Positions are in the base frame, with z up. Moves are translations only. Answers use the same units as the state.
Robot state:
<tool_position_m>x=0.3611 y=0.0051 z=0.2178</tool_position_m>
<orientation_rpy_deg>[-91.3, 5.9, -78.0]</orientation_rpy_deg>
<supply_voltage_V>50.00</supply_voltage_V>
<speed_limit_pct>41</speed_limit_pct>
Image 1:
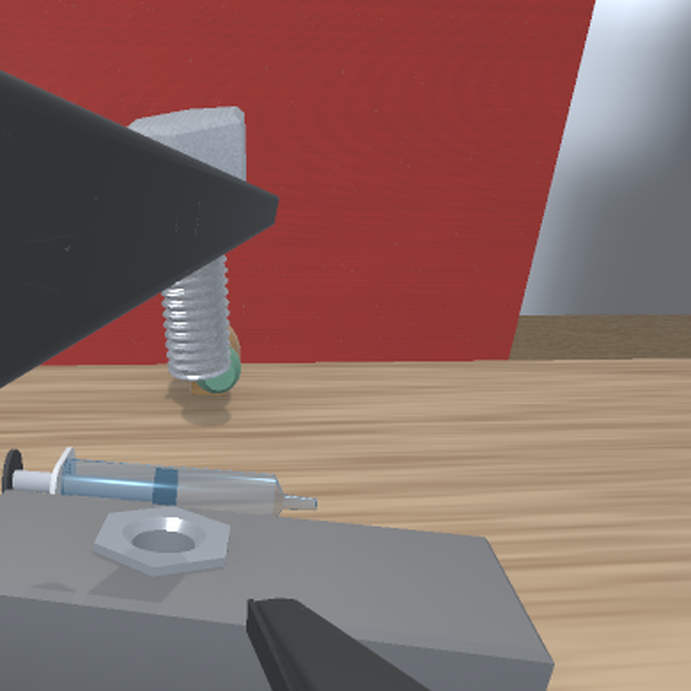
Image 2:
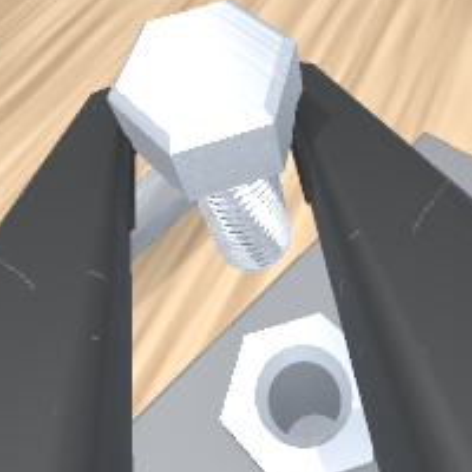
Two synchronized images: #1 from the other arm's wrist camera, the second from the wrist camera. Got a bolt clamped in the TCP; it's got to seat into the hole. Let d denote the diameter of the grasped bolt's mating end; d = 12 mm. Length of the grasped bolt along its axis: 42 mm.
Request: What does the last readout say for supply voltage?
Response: 50.00 V
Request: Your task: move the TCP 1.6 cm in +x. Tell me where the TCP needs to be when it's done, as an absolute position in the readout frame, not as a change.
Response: x=0.3771 y=0.0051 z=0.2178
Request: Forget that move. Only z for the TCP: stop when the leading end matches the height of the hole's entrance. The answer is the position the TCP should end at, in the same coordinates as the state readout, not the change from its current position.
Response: x=0.3611 y=0.0051 z=0.1874
